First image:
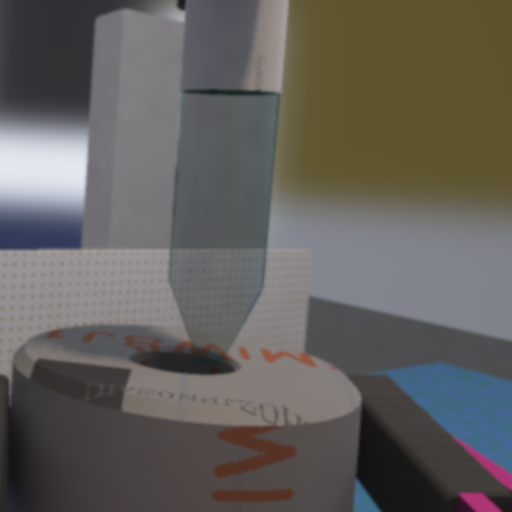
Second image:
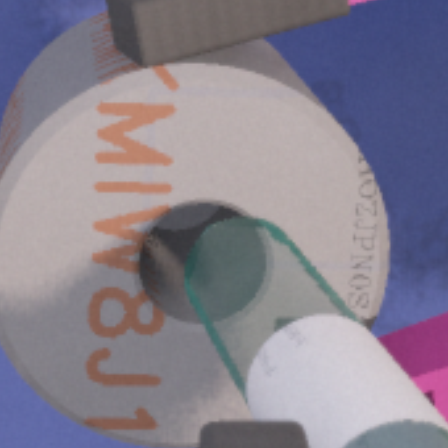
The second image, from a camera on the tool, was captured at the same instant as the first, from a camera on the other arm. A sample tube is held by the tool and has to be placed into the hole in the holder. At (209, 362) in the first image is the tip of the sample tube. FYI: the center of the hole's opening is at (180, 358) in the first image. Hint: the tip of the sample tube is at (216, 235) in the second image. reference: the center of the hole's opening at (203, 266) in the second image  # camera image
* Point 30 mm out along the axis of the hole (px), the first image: (191, 199)
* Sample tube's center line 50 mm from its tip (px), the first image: (229, 85)
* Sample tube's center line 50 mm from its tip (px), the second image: (320, 387)
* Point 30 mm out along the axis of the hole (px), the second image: (229, 351)
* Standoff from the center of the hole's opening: 0 mm
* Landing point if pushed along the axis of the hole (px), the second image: (216, 235)
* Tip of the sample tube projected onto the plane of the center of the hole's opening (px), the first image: (209, 364)
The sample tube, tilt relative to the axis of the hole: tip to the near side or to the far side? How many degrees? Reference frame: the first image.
Far side, 7°
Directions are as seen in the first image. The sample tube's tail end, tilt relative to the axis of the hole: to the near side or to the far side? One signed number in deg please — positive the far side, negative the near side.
-7
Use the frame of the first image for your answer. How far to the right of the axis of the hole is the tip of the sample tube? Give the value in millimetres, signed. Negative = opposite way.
5
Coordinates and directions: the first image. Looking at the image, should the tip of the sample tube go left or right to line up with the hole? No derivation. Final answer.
Left
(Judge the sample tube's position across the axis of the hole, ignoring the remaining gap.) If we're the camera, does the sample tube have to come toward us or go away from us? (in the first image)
away from us
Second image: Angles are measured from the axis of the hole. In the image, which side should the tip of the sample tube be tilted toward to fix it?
Right
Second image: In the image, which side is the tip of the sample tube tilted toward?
Left
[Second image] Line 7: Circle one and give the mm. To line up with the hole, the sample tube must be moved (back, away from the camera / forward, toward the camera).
Back, away from the camera, 4 mm
